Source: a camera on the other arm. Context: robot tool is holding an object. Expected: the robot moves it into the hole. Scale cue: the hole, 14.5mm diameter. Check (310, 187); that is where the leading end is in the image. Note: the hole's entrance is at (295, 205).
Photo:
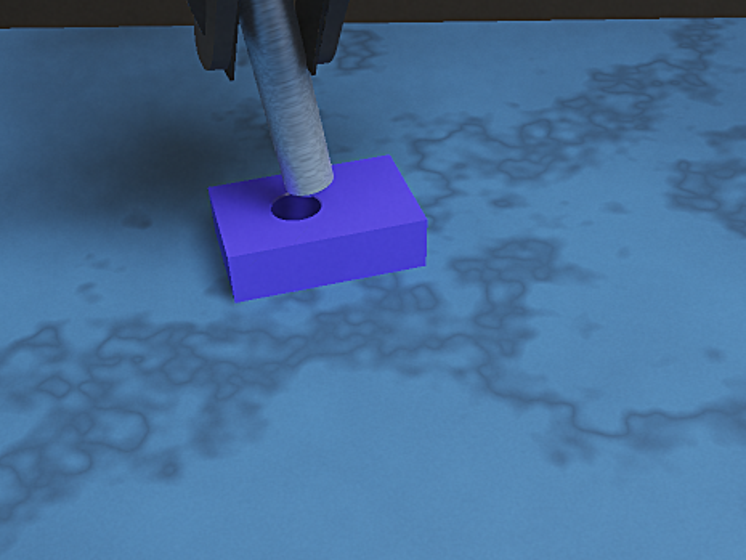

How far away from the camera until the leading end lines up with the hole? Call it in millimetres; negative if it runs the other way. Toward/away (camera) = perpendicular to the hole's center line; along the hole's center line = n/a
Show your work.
Leading end at (310, 187), hole at (295, 205)
Gap along the axis ≈ 9.1 mm
Pushed straight in, it lands at (313, 216)
Its miss has a component of 12.0 px closer to the camera
Scale that way ≈ 1.91 px/mm
Offset = 12.0 / 1.91 = 6.3 mm
=> 6.3
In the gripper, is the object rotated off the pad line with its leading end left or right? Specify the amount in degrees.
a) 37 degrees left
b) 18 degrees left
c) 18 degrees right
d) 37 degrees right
c
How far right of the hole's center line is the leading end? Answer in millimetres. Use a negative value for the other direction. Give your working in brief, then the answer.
Leading end at (310, 187), hole at (295, 205)
Gap along the axis ≈ 9.1 mm
Pushed straight in, it lands at (313, 216)
Its miss has a component of 16.2 px right
Scale that way ≈ 3.49 px/mm
Offset = 16.2 / 3.49 = 4.6 mm
=> 4.6
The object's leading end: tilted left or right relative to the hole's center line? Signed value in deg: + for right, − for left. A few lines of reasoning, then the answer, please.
Leading end at (310, 187)
30 mm back along its center line: (283, 81)
If it were straight, that would be at (302, 79)
The difference has a component of 18.3 px left
At about 3.97 px/mm, that's 18.3 / 3.97 = 4.6 mm
Its upper end leans asin(4.6 / 30) = 9° that way, so its leading end points right
=> 9
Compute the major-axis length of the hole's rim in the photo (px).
50
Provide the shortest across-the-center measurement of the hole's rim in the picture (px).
27
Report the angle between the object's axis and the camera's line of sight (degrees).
61
